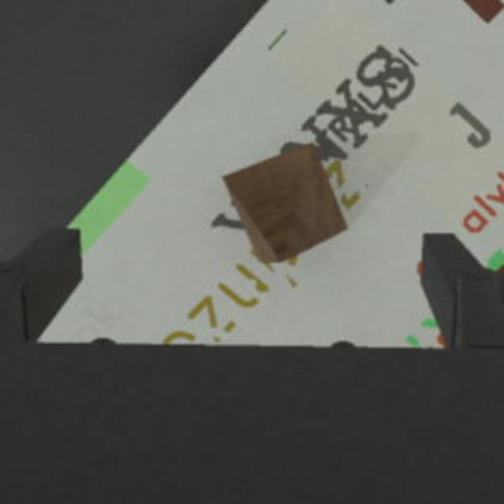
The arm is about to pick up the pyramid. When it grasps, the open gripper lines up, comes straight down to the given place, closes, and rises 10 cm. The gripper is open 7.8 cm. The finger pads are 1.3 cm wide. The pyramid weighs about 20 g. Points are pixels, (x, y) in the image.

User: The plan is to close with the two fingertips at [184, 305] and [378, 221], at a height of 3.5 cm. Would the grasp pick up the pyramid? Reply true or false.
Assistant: true
